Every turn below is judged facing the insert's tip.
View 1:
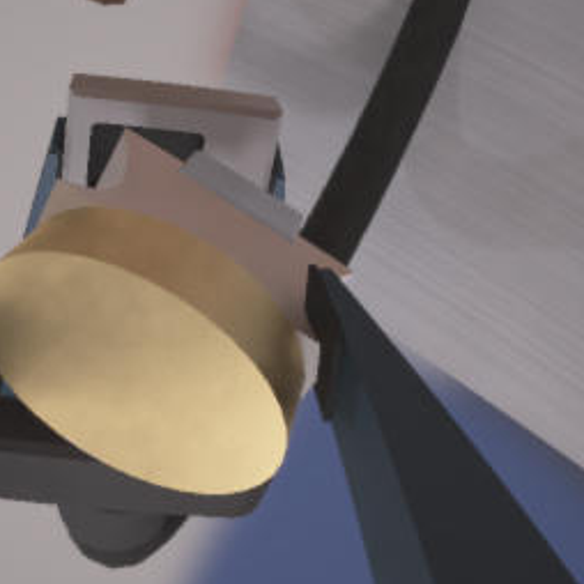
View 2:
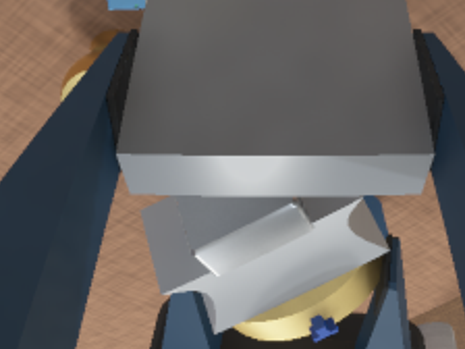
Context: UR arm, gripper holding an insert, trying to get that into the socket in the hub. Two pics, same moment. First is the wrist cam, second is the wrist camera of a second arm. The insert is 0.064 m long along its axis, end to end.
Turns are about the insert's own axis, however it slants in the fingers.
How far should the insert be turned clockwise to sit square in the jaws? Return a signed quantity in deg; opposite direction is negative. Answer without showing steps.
28.3
